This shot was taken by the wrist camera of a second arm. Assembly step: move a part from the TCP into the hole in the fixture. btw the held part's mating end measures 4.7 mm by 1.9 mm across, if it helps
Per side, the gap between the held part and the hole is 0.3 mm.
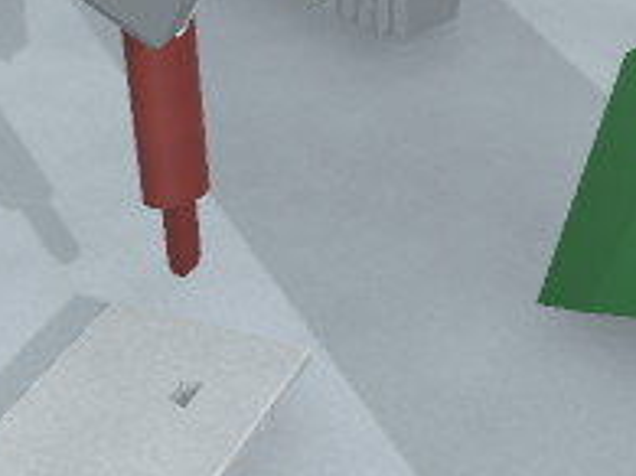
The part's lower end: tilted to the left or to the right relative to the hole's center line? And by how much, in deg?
3 degrees right
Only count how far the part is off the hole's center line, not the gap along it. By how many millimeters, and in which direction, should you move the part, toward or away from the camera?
1.4 mm toward the camera
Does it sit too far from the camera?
Yes.
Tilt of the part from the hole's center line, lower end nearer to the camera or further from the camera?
nearer
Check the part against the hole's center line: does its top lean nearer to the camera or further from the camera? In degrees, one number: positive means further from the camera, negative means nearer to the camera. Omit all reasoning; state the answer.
+10
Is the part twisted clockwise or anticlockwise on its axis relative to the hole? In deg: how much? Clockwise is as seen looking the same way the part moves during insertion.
Can't tell exactly from this view: probably between 19 degrees clockwise and 12 degrees anticlockwise. A closer look or another angle would help.
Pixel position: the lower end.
(184, 271)
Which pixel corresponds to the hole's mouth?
(185, 392)
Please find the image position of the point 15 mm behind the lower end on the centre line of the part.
(169, 132)
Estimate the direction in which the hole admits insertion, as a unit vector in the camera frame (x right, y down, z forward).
[-0.02, 0.73, 0.69]
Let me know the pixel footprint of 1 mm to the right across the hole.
8.8
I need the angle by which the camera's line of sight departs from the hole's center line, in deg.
54
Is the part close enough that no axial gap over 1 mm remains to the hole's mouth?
no
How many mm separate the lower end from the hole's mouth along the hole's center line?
15.0 mm
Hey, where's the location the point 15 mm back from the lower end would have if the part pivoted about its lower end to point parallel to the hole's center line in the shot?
(178, 141)
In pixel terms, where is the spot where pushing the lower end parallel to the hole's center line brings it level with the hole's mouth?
(190, 384)
